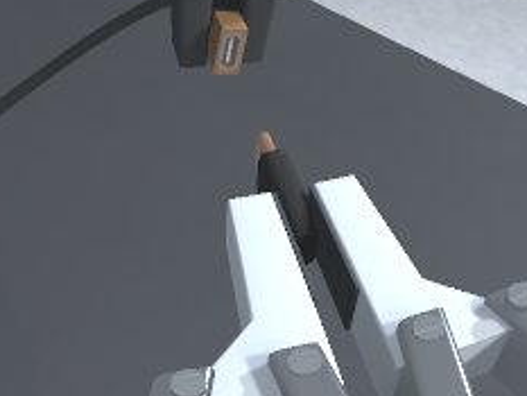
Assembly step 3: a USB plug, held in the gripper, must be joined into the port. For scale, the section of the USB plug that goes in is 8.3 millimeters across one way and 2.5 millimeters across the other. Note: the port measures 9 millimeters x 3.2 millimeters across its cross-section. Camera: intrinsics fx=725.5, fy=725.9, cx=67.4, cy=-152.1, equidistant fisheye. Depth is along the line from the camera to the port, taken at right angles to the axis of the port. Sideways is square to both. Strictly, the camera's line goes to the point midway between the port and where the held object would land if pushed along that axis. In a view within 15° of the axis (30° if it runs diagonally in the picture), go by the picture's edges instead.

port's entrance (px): (230, 52)
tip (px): (262, 147)
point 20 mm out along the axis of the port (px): (252, 105)
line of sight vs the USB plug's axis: 44°
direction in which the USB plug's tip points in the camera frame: [-0.04, -0.28, 0.96]
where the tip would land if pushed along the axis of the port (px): (228, 65)
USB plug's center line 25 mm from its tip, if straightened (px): (298, 239)
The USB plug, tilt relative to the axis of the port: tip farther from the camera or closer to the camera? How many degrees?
farther, 1°
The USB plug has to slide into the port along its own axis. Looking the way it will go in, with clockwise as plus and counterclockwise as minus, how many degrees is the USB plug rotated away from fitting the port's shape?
-10°
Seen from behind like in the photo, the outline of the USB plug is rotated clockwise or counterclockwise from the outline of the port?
counterclockwise
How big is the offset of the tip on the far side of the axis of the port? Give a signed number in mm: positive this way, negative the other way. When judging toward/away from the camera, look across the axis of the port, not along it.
3
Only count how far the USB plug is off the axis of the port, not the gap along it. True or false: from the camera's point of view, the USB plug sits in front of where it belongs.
False
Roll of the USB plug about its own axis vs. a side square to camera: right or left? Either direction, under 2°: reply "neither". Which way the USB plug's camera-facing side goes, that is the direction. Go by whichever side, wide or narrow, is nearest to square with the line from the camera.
right
